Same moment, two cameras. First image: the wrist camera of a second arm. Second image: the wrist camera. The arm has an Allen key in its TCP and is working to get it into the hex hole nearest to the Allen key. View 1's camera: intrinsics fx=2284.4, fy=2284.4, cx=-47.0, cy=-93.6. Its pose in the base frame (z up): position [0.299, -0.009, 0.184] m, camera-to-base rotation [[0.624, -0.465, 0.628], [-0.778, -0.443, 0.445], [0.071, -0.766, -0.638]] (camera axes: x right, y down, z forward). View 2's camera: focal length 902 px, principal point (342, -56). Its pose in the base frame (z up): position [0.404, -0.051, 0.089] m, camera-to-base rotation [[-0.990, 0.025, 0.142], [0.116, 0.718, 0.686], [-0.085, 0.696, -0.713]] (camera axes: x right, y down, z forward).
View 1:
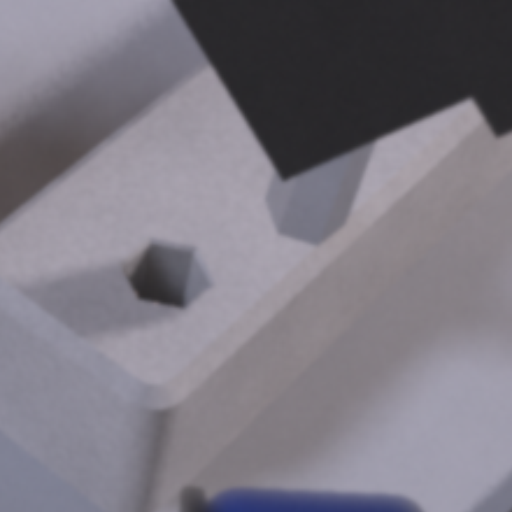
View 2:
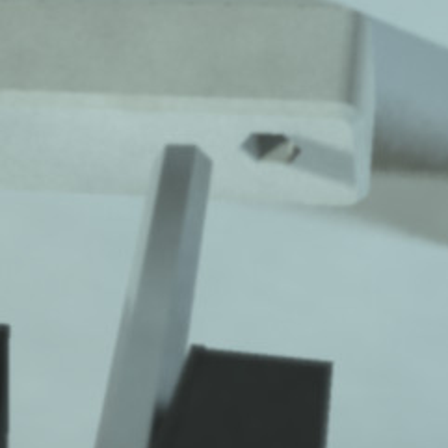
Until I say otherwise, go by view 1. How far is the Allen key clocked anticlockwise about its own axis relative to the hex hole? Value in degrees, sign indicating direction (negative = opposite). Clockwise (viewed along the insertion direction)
-5
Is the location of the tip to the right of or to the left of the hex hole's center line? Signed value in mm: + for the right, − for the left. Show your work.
Tip at (303, 214), hex hole at (167, 272)
Gap along the axis ≈ 7.0 mm
Pushed straight in, it lands at (291, 263)
Its miss has a component of 119.3 px to the right
Scale that way ≈ 10.5 px/mm
Offset = 119.3 / 10.5 = 11.4 mm
Answer: 11.4
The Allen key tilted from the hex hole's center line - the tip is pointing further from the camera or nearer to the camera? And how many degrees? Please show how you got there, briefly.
Tip at (303, 214)
10 mm back along its center line: (325, 152)
If it were straight, that would be at (322, 140)
The difference has a component of 9.6 px nearer to the camera
At about 7.59 px/mm, that's 9.6 / 7.59 = 1.3 mm
Its rear end leans asin(1.3 / 10) = 7° that way, so its tip points further from the camera
Answer: 7 degrees further
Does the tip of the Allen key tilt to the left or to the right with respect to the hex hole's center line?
Left
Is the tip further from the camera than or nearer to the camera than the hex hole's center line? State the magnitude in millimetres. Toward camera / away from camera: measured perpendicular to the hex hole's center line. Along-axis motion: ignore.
5.0 mm further
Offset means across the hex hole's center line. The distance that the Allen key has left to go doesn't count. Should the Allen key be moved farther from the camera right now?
No
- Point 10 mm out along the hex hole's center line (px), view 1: (181, 201)
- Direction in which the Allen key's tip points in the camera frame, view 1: [-0.09, 0.67, 0.74]
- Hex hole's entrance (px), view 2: (269, 149)
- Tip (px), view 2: (183, 158)
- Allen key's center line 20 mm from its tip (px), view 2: (159, 297)
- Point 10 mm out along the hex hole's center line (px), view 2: (259, 212)
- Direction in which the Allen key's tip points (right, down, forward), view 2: [0.00, -0.62, 0.79]
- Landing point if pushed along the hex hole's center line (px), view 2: (194, 114)
